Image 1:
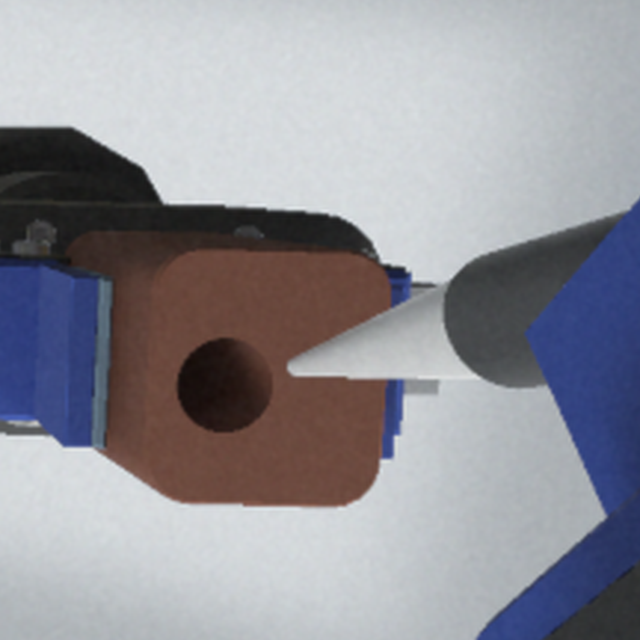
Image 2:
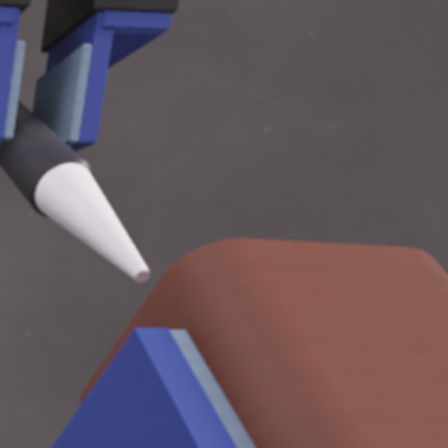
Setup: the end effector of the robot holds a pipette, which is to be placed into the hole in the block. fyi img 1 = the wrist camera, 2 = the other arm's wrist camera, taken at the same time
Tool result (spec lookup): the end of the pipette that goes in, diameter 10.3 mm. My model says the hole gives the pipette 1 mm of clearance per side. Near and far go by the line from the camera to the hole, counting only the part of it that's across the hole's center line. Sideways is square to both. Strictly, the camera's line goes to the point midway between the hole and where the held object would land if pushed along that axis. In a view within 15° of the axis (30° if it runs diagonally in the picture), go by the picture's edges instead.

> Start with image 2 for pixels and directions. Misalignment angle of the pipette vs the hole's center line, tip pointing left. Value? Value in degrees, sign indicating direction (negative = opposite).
-9
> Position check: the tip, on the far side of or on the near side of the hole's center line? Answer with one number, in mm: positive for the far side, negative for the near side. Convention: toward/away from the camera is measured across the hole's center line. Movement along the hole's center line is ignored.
+4.3
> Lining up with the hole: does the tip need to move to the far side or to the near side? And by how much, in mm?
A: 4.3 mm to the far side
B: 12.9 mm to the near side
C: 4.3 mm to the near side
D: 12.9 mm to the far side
C
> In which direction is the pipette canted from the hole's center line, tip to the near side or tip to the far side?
near side
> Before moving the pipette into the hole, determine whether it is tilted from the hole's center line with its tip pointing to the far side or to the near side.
near side
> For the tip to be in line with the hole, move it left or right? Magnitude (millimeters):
right, 2.7 mm
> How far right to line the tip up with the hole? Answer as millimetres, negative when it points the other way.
+2.7
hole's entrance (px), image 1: [224, 385]
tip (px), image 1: [296, 366]
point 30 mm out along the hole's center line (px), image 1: [336, 430]
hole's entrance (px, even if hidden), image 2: [196, 333]
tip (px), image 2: [142, 276]
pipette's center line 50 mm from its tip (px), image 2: [46, 171]
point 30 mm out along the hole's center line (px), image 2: [129, 201]
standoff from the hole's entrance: 17.8 mm
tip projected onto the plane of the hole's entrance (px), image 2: [182, 359]
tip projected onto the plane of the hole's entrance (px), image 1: [233, 346]
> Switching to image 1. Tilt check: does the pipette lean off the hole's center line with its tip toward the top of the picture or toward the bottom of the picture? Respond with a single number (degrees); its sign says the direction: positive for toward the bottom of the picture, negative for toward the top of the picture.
+14
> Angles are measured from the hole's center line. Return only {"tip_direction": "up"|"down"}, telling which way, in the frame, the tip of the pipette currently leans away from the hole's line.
{"tip_direction": "down"}
